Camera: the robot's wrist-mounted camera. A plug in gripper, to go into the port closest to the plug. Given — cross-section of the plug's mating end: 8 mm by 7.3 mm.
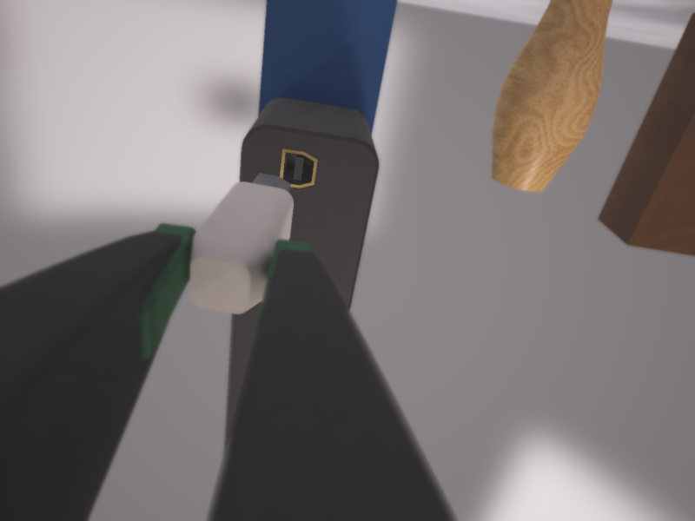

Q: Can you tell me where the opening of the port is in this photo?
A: (298, 169)

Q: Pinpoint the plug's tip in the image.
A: (274, 191)

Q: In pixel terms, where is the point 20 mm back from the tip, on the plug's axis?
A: (251, 231)

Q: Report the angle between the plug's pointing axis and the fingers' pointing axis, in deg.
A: 6°

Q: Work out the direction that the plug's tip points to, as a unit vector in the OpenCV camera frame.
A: [0.08, -0.50, 0.86]

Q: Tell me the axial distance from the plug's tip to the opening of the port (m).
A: 0.021 m

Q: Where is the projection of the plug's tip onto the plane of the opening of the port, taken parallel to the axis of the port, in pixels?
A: (282, 164)

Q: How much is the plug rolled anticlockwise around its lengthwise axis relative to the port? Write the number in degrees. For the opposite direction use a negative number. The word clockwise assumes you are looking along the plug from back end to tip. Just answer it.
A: 0

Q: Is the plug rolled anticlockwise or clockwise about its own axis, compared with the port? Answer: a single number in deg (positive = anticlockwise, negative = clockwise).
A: 0

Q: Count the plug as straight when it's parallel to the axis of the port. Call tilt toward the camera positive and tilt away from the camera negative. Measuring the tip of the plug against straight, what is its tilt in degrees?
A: +3°

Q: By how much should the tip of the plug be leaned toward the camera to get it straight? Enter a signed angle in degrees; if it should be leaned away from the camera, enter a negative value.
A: -3°

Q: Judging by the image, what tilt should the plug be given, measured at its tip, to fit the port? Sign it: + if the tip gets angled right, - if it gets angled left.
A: -5°

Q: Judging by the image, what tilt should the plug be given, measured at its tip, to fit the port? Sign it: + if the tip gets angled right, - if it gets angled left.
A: -5°
